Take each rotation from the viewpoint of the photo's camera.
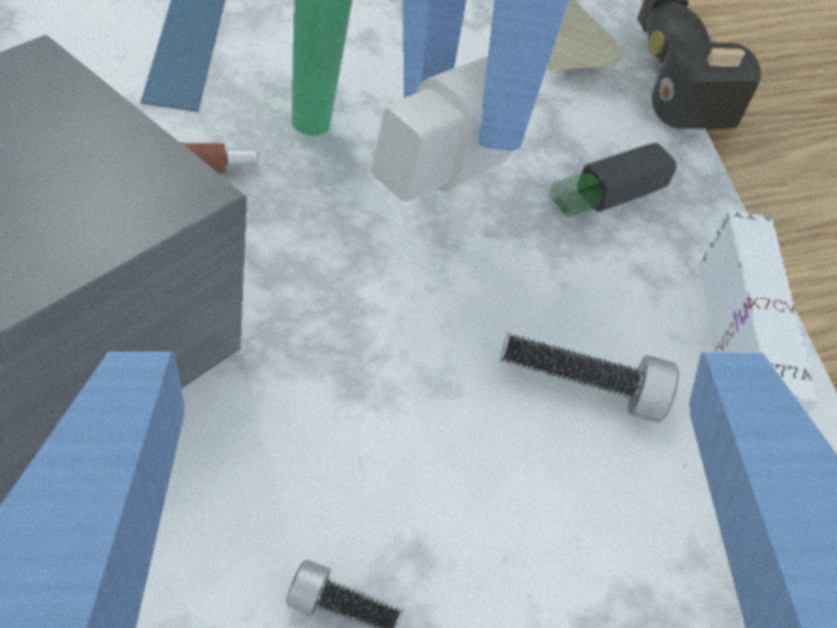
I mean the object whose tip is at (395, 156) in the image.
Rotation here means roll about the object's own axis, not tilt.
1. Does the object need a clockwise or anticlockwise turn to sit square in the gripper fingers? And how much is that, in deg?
31 degrees anticlockwise
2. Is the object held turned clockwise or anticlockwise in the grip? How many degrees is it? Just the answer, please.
31 degrees clockwise
